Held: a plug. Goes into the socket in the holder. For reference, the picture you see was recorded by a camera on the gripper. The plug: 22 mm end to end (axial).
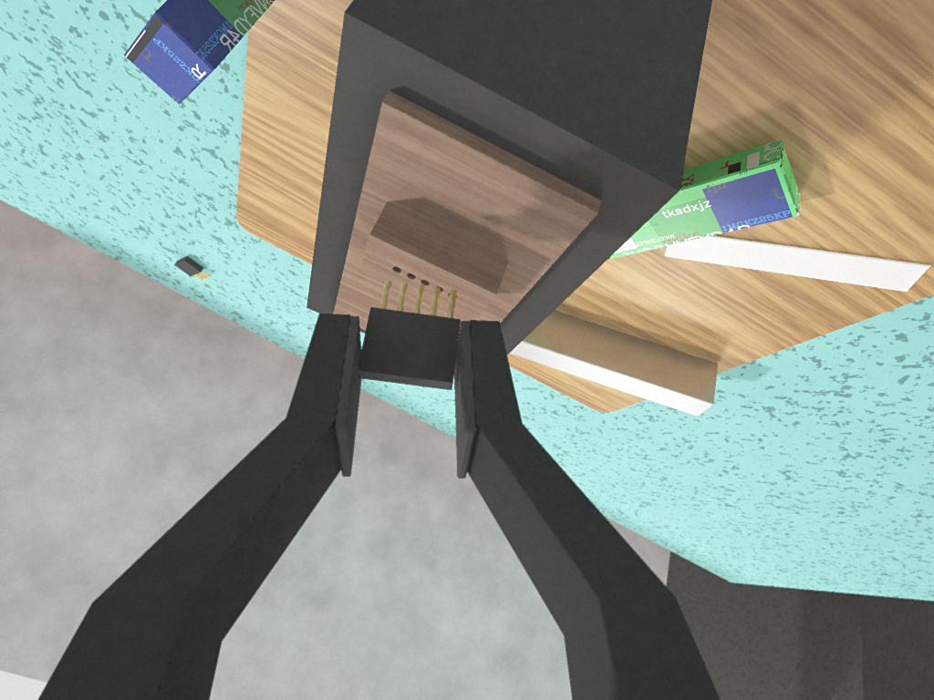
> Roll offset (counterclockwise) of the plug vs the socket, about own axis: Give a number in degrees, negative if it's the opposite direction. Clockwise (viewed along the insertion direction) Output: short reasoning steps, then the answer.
Across its leading end, its midline runs from (385, 281) to (456, 291)
Matched to the socket, that would run from (386, 277) to (455, 295)
So it's rolled about 13° counterclockwise
Final answer: +13
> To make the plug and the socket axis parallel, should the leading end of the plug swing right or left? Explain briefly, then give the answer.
Leading end at (421, 286)
20 mm back along its center line: (406, 371)
If it were straight, that would be at (386, 366)
The difference has a component of 21.1 px right
At about 5.11 px/mm, that's 21.1 / 5.11 = 4.1 mm
Its back end leans asin(4.1 / 20) = 12° that way, so its leading end points left
Final answer: Right
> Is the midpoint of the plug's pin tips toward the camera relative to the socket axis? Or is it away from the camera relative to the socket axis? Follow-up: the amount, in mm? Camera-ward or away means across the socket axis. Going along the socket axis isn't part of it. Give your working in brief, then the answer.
Leading end at (421, 286), socket at (425, 283)
Gap along the axis ≈ 5.8 mm
Pushed straight in, it lands at (430, 266)
Its miss has a component of 17.7 px toward the camera
Scale that way ≈ 2.45 px/mm
Offset = 17.7 / 2.45 = 7.2 mm
Final answer: Toward, 7.2 mm
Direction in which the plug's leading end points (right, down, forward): [0.10, -0.89, 0.45]
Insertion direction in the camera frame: [0.30, -0.83, 0.47]
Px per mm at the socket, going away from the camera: 2.3
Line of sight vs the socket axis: 58 degrees
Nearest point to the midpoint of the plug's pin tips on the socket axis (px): (416, 303)
